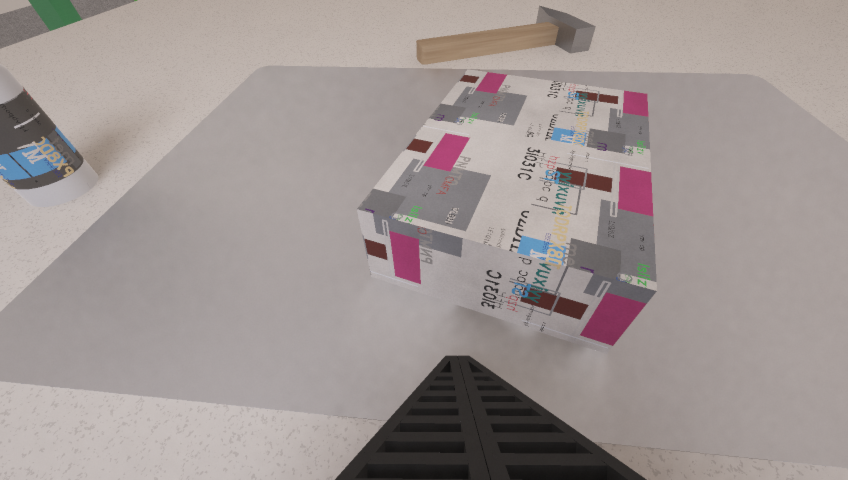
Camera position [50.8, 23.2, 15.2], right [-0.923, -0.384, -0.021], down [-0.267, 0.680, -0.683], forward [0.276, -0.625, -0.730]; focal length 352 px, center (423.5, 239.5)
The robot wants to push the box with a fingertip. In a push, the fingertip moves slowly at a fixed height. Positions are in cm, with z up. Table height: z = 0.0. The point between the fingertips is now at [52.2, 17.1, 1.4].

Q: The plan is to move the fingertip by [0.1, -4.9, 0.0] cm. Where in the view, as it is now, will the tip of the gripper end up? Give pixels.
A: [488, 270]

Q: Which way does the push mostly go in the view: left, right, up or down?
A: up

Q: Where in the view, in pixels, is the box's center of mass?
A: [520, 177]

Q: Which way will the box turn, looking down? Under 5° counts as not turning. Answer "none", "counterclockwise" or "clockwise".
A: none
